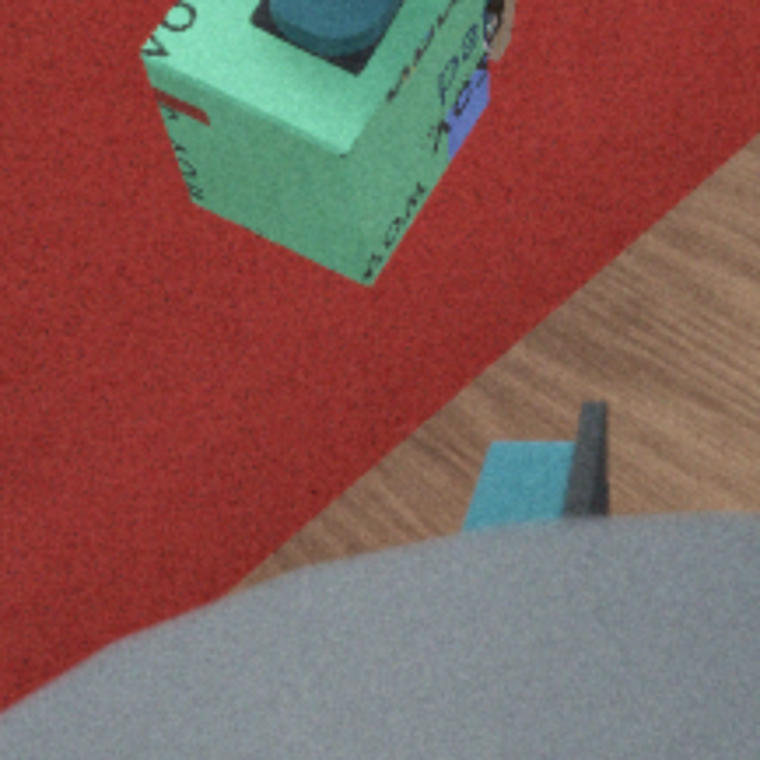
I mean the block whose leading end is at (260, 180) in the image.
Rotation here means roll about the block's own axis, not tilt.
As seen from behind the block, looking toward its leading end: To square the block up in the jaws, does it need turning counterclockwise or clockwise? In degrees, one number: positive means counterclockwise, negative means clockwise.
+6
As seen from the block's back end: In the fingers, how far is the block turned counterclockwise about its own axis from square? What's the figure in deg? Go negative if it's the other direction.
-6
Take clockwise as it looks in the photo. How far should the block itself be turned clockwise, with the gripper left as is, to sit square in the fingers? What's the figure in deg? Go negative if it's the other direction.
+6
